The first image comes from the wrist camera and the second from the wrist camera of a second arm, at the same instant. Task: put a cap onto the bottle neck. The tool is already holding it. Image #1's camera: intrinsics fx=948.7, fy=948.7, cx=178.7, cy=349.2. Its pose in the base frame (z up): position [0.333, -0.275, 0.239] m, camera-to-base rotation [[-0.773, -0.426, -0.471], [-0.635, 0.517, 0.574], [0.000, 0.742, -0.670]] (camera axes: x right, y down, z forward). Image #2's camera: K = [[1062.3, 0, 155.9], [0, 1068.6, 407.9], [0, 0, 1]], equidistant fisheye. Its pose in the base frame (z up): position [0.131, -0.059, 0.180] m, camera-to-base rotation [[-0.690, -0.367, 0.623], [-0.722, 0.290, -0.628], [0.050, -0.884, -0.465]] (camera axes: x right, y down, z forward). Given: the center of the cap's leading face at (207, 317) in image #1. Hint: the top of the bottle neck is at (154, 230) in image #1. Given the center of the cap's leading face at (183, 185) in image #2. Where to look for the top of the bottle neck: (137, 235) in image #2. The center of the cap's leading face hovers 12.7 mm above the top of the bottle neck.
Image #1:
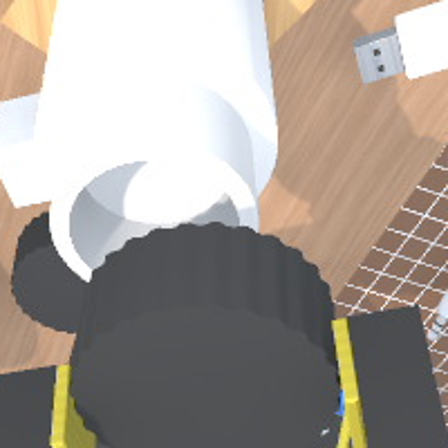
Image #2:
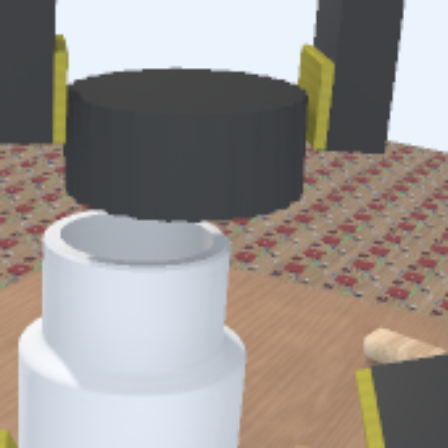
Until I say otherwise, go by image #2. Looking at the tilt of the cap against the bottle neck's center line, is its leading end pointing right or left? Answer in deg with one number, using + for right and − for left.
2

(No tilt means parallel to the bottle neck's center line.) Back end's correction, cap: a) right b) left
a

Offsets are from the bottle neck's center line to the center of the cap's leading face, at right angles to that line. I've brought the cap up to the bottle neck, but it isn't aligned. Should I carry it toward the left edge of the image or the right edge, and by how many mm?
The left edge, 8.0 mm

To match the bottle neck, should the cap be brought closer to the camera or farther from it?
Farther
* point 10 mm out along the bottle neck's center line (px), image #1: (153, 270)
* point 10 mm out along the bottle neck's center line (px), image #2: (139, 184)
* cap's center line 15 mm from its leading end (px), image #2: (185, 102)
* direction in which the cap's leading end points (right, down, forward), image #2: [-0.01, 0.88, 0.47]
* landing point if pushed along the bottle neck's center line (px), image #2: (179, 253)
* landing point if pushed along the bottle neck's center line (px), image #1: (205, 265)

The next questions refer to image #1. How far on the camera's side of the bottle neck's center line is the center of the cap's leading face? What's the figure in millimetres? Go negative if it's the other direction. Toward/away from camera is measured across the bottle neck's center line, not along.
-8.2

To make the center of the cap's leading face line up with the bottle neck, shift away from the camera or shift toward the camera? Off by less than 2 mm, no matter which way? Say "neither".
toward
